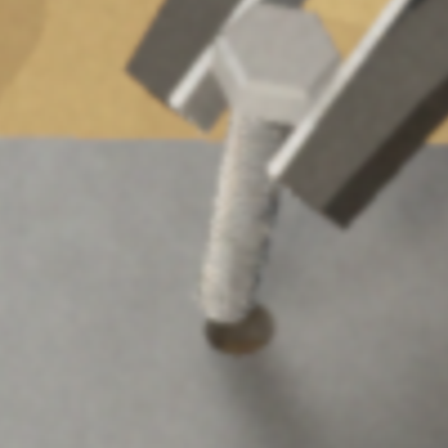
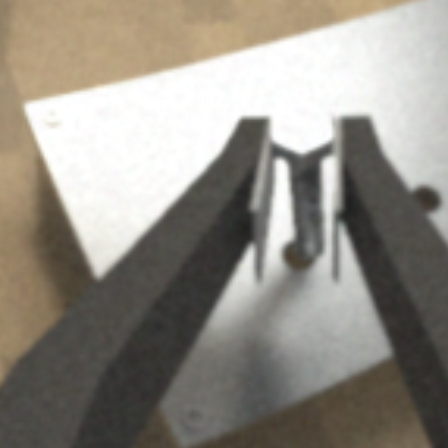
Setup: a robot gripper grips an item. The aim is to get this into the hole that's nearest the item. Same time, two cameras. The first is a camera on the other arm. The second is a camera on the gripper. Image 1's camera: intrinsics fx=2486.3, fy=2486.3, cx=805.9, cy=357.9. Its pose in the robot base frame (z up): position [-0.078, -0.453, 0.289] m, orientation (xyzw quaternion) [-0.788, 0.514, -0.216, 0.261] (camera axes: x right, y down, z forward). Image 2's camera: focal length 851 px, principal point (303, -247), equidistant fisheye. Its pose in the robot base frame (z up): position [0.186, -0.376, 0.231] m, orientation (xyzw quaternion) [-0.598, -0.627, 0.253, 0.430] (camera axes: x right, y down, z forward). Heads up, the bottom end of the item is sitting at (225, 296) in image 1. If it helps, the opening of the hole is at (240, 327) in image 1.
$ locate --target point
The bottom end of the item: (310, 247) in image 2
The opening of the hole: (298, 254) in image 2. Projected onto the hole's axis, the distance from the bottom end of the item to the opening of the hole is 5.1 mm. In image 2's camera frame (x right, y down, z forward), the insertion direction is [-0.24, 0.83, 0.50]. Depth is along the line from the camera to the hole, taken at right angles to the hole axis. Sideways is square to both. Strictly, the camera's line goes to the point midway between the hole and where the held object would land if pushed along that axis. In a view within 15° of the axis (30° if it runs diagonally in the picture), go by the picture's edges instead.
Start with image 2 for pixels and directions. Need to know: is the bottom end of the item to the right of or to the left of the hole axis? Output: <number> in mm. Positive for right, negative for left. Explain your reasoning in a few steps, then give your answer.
Tip at (310, 247), hole at (298, 254)
Gap along the axis ≈ 5.1 mm
Pushed straight in, it lands at (305, 255)
Its miss has a component of 6.4 px right
Scale that way ≈ 3.98 px/mm
Offset = 6.4 / 3.98 = 1.6 mm
Answer: 1.6
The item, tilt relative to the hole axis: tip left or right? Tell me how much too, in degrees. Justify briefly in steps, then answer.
Tip at (310, 247)
50 mm back along its center line: (302, 139)
If it were straight, that would be at (371, 145)
The difference has a component of 62.1 px left
At about 4.94 px/mm, that's 62.1 / 4.94 = 12.6 mm
Its upper end leans asin(12.6 / 50) = 15° that way, so its tip points right
Answer: right, 15°
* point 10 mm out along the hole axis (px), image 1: (232, 277)
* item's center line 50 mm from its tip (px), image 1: (275, 71)
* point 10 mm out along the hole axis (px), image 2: (308, 238)
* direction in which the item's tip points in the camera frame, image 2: [0.04, 0.86, 0.50]
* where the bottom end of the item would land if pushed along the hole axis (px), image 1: (229, 322)
